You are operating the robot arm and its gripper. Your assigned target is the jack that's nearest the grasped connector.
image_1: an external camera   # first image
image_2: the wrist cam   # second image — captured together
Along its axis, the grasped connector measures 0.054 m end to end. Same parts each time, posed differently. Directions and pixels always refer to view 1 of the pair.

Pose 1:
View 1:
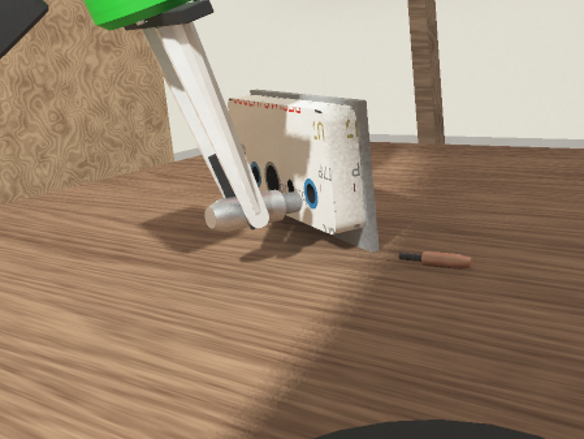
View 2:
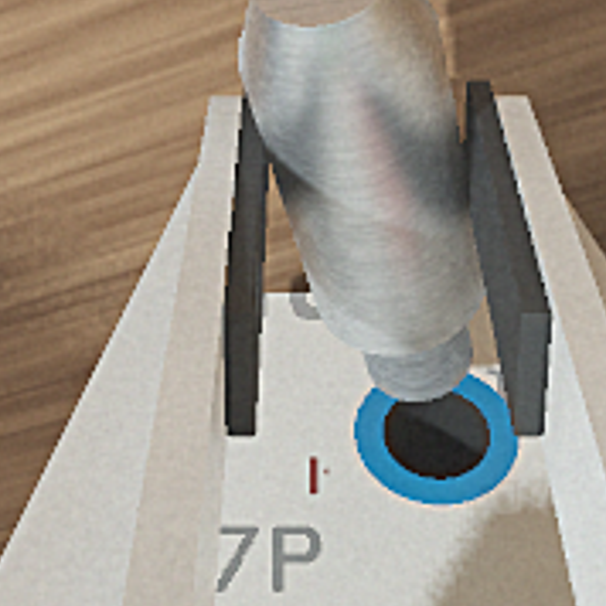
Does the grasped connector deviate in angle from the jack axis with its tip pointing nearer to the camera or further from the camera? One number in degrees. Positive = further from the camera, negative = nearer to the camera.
12
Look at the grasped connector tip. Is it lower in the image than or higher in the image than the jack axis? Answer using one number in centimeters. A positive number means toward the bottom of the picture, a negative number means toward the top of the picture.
0.27
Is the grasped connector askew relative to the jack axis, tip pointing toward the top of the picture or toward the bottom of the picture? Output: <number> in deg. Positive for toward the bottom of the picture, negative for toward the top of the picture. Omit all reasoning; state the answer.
1
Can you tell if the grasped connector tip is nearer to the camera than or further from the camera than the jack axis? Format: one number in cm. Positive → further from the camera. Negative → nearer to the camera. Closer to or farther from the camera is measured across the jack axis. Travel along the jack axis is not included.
-0.12
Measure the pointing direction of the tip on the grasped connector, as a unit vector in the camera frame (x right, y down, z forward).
[0.75, -0.12, 0.66]
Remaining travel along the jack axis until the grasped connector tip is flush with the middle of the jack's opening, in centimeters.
0.86 cm

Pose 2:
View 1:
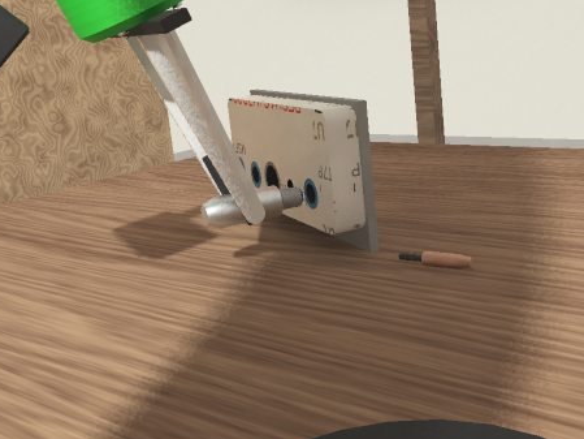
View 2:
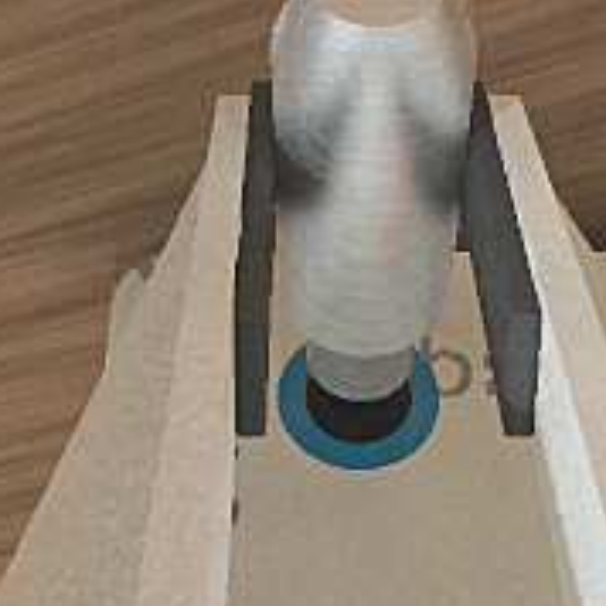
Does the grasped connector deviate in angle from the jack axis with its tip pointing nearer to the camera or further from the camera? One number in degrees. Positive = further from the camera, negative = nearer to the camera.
0
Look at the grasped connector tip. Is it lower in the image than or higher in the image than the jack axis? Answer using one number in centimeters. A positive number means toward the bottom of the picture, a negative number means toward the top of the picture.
0.00
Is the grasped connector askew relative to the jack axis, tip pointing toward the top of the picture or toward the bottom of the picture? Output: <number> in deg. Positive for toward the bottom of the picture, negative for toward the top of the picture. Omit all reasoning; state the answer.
0
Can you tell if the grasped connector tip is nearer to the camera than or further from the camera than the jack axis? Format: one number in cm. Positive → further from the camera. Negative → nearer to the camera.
0.00
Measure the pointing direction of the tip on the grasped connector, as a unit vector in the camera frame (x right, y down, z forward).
[0.86, -0.17, 0.48]
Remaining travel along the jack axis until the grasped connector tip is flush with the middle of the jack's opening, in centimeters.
0.63 cm

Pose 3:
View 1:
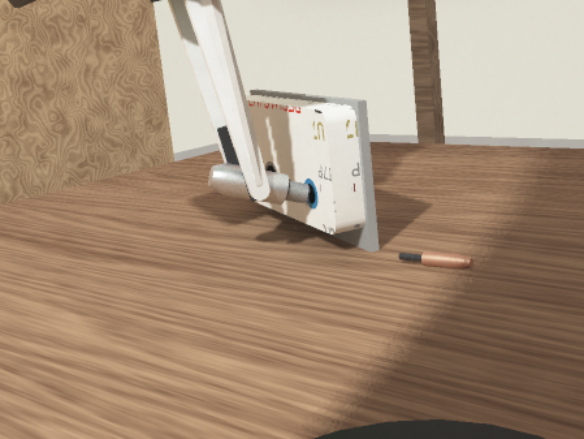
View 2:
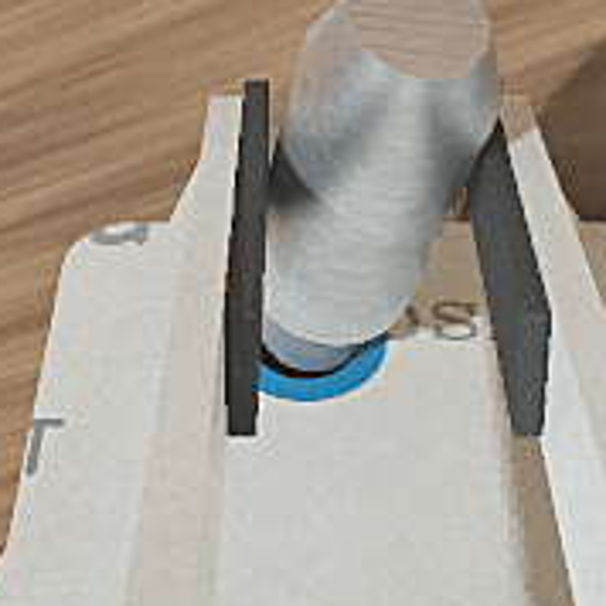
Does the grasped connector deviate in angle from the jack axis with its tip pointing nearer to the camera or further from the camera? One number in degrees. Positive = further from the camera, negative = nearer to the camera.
-5
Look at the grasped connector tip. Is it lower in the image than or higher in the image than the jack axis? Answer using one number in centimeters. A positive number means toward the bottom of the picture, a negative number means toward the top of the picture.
0.00
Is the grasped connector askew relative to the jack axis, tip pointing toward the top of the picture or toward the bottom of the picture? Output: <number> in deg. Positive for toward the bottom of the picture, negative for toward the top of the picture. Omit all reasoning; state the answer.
21
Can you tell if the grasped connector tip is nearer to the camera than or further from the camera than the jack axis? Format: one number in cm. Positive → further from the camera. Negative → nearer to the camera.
0.02
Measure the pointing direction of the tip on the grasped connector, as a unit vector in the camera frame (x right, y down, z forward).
[0.91, 0.19, 0.37]
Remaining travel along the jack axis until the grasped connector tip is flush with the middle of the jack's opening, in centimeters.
0.15 cm
